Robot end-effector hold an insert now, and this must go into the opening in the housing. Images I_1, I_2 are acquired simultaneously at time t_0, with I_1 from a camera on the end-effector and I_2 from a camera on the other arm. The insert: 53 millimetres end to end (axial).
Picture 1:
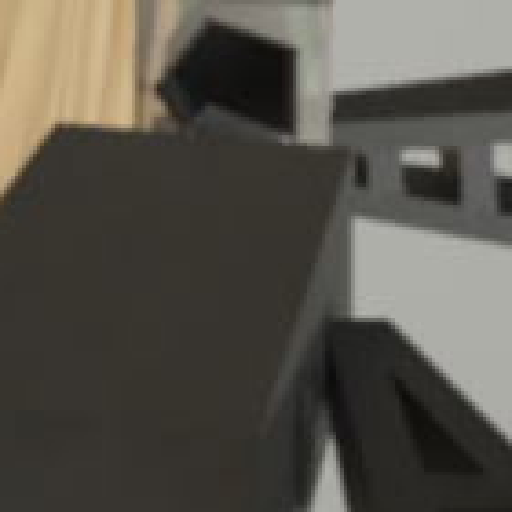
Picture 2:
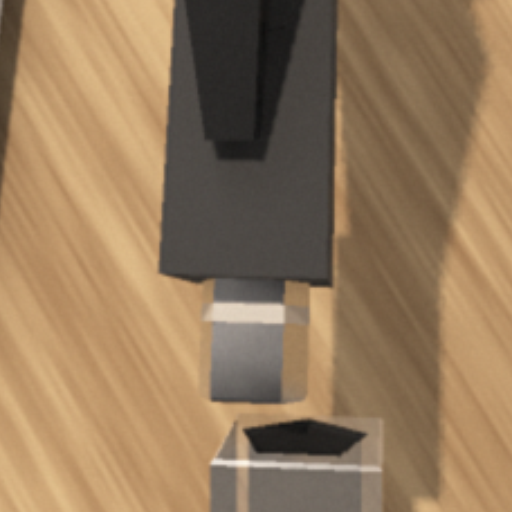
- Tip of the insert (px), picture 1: (231, 169)
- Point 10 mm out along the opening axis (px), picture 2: (303, 343)
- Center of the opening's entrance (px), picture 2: (303, 437)
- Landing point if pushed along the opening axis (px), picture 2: (250, 435)
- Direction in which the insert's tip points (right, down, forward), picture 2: [-0.03, 0.99, -0.16]

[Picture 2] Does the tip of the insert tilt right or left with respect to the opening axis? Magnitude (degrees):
1° left

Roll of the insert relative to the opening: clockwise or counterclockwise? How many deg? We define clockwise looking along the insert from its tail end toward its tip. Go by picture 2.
1° counterclockwise
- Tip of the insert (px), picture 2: (250, 400)
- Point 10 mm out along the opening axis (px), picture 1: (231, 136)
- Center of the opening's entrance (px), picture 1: (231, 91)
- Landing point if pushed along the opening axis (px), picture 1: (231, 151)

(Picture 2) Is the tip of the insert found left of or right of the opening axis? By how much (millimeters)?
5.6 mm left

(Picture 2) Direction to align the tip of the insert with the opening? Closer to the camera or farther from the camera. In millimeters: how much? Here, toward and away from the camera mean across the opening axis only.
0.5 mm closer
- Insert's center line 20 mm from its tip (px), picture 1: (181, 275)
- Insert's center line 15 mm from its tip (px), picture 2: (255, 258)

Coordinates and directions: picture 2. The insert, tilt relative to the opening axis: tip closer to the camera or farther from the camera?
Closer

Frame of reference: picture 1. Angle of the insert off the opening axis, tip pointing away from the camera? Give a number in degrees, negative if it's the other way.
0

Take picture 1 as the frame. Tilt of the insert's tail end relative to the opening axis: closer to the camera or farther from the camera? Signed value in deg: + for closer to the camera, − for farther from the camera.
0
